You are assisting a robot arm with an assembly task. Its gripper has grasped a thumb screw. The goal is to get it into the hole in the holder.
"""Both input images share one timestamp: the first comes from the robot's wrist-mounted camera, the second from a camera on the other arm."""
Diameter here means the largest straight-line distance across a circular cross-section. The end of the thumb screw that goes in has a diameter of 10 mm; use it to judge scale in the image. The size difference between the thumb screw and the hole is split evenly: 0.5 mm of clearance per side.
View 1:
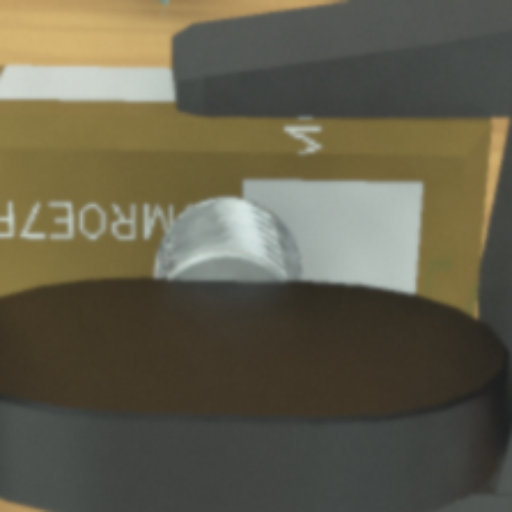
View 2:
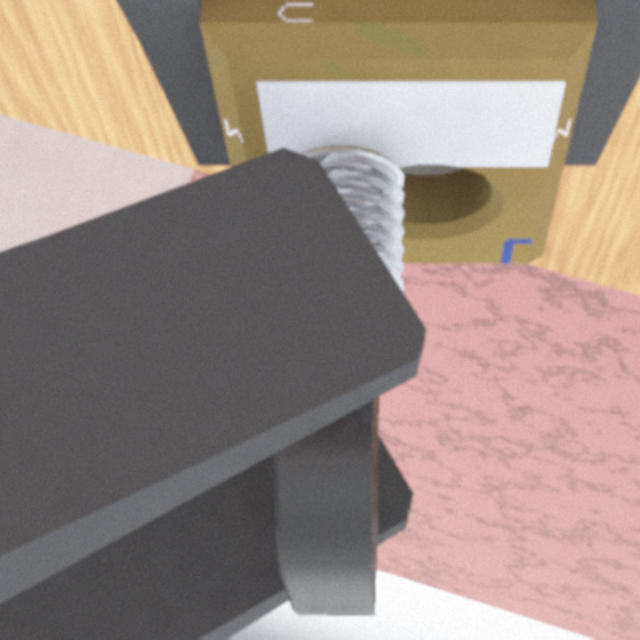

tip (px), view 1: (228, 265)
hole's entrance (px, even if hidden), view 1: (152, 360)
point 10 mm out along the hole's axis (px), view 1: (145, 416)
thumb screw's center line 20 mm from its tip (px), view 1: (224, 372)
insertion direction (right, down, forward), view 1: [0.02, -0.47, 0.88]
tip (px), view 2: (343, 174)
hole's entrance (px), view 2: (428, 203)
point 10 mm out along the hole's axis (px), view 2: (429, 311)
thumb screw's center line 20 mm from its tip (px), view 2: (336, 408)
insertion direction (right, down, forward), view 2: [0.00, -0.88, 0.47]
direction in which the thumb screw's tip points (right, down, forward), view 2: [0.01, -0.89, 0.46]
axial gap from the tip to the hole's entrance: 0.02 cm
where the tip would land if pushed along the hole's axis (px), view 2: (343, 172)
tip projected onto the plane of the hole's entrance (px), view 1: (228, 264)

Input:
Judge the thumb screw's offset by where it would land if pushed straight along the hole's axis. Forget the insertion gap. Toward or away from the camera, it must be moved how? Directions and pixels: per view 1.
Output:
Away from the camera

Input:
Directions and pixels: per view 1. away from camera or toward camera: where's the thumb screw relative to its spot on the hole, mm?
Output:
toward camera, 7.3 mm

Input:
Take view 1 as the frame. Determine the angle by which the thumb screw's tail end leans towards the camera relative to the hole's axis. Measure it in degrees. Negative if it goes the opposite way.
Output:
0.6

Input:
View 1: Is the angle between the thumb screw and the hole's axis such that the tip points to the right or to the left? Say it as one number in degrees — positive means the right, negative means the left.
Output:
0.3
